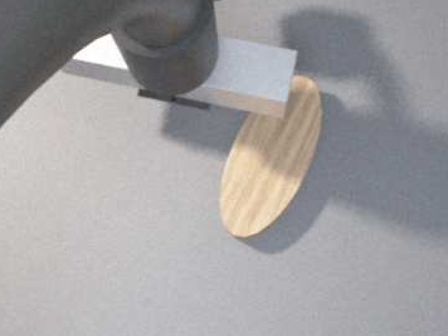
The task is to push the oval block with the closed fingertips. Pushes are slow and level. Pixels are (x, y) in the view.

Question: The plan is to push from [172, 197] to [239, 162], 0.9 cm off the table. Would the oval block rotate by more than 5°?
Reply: No
